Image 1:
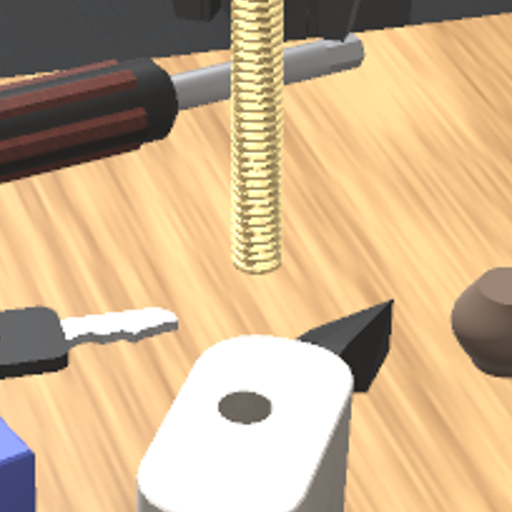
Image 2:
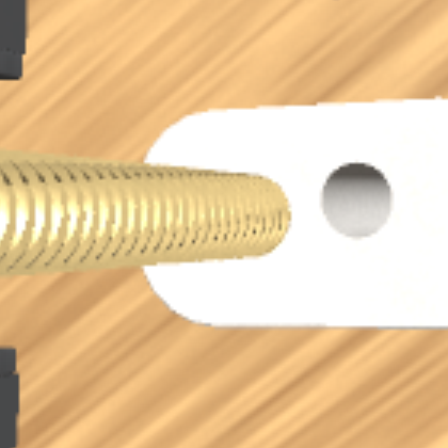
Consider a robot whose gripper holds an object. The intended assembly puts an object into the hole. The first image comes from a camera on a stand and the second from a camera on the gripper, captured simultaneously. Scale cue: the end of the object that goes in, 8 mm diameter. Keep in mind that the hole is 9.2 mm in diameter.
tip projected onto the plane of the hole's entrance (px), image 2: (360, 207)
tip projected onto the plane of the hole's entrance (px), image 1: (251, 407)

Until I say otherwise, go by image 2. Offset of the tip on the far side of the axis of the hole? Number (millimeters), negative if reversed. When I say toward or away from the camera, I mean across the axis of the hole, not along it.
-0.4
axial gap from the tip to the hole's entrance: 28.6 mm
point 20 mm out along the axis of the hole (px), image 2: (287, 203)
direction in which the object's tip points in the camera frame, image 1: [0.01, 0.80, 0.60]
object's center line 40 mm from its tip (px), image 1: (257, 33)
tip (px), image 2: (254, 215)
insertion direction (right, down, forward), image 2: [0.26, -0.01, 0.97]
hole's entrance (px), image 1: (245, 407)

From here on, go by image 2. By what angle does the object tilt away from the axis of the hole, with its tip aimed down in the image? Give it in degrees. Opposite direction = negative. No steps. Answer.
2

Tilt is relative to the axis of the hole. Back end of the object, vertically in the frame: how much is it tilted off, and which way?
2°, up
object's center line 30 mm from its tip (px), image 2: (54, 213)
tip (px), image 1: (257, 262)

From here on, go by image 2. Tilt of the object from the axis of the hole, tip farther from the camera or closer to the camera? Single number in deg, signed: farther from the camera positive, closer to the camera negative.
0

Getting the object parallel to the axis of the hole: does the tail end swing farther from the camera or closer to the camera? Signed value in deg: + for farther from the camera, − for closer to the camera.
0
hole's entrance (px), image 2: (356, 200)
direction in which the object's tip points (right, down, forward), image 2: [0.26, 0.03, 0.97]
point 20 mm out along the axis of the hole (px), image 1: (249, 308)

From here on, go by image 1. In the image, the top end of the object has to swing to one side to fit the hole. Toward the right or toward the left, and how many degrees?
Toward the right, 2°

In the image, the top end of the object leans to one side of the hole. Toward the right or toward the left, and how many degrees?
Toward the left, 2°
